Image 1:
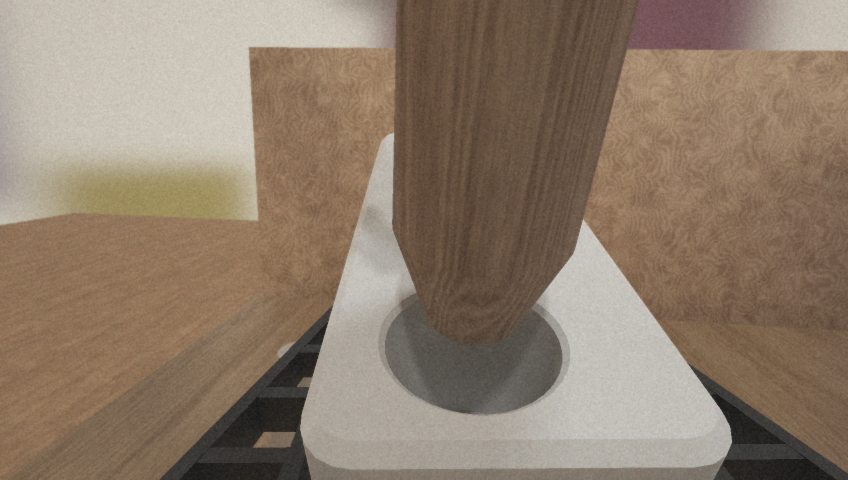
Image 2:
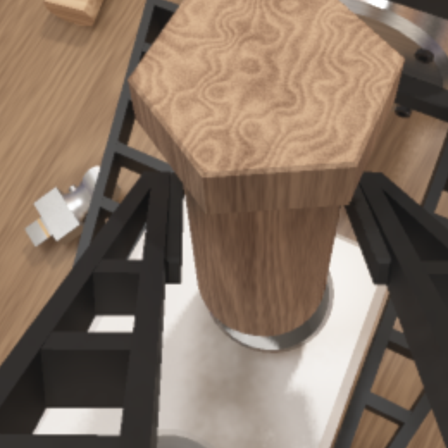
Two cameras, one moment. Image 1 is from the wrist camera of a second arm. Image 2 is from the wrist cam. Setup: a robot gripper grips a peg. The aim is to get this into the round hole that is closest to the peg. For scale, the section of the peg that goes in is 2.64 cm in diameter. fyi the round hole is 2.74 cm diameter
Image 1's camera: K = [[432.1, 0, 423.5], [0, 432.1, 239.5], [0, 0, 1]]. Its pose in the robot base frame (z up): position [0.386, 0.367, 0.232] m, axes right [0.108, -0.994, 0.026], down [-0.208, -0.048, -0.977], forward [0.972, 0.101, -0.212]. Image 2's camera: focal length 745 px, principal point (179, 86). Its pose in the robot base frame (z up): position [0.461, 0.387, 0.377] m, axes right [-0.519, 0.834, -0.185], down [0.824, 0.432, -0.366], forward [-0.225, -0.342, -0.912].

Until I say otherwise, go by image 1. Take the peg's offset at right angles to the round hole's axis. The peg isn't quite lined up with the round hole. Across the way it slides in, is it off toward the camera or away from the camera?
away
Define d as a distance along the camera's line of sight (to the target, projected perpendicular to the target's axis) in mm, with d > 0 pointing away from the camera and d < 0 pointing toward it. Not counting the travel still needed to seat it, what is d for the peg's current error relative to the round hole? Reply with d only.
5
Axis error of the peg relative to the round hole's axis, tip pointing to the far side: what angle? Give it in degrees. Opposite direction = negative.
-1
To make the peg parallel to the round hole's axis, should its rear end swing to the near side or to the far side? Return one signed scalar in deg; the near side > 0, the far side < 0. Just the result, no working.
1
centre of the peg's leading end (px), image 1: (470, 312)
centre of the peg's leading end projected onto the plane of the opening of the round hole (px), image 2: (259, 304)
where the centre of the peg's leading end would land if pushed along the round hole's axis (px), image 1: (470, 317)
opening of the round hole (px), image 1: (472, 336)
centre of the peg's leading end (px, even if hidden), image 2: (260, 302)
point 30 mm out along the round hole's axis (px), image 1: (483, 149)
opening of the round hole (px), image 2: (268, 286)
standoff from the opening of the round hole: 1 mm
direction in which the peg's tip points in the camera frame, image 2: [0.08, 0.61, 0.79]
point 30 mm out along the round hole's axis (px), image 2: (279, 228)
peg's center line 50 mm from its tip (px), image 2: (262, 188)
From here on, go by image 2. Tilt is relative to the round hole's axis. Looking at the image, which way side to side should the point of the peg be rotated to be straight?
Left
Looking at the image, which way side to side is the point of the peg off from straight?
Right
